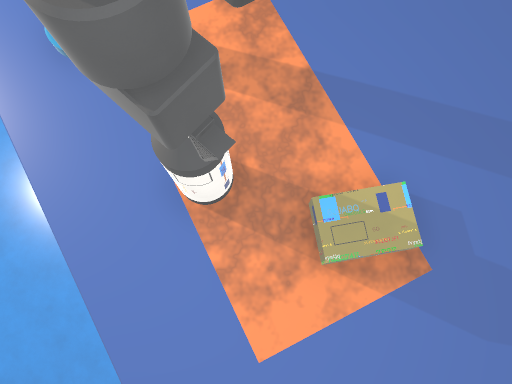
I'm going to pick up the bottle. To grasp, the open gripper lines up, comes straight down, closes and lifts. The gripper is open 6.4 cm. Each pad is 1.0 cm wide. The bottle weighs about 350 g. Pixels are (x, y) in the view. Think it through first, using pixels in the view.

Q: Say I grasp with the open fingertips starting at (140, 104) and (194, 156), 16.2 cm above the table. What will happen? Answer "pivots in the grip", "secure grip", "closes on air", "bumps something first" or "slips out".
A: Way in: clear.
The fingers overlap it by 2.5 cm from their tips.
They meet a corner or a slope.
That's too steep for friction to hold.
Answer: slips out
